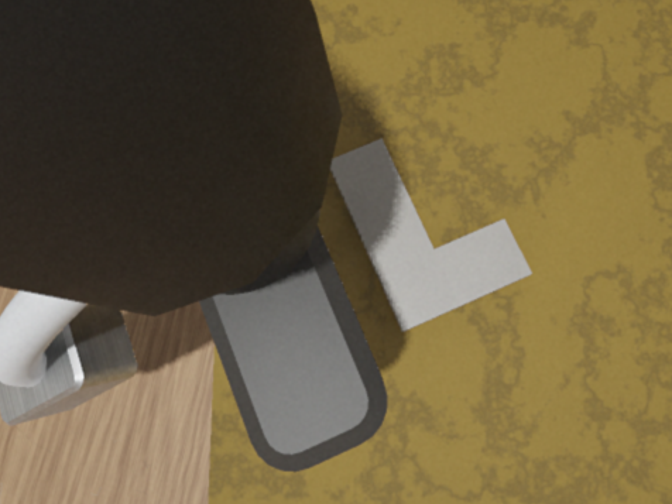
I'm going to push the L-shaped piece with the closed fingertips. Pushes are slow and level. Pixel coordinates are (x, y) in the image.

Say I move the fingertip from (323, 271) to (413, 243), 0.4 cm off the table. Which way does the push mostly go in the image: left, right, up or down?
right

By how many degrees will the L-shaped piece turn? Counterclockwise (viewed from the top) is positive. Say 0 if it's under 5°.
0
